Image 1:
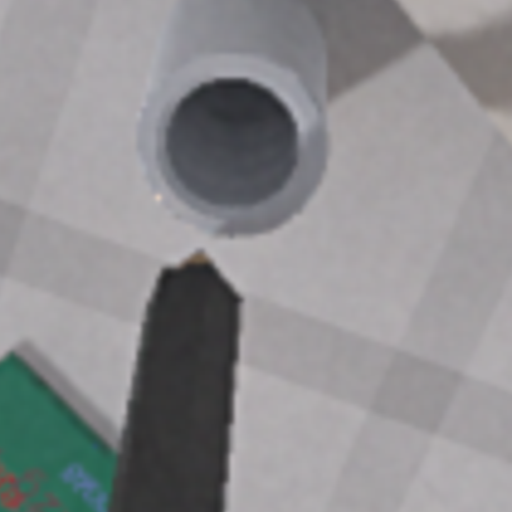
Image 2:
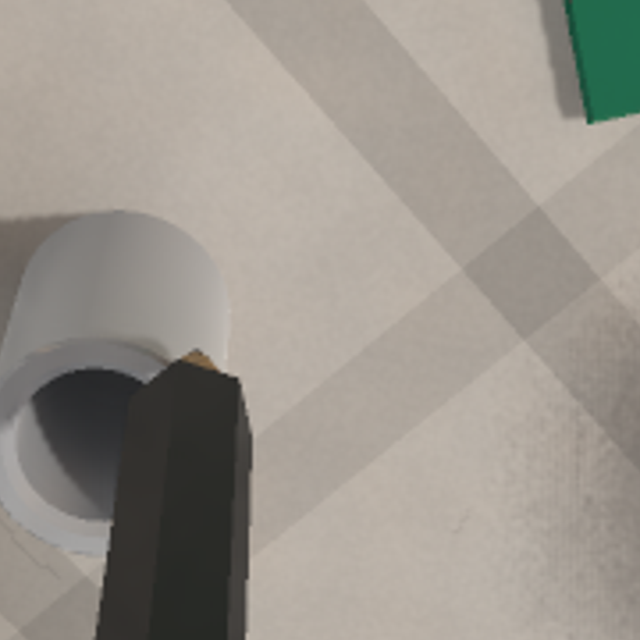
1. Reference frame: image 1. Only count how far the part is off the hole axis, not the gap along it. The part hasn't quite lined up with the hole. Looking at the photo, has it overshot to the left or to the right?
It has overshot to the left.
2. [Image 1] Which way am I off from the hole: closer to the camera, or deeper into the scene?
Deeper into the scene.
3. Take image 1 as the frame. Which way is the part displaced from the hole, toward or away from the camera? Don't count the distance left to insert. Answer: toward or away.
away
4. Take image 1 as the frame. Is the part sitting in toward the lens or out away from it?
out
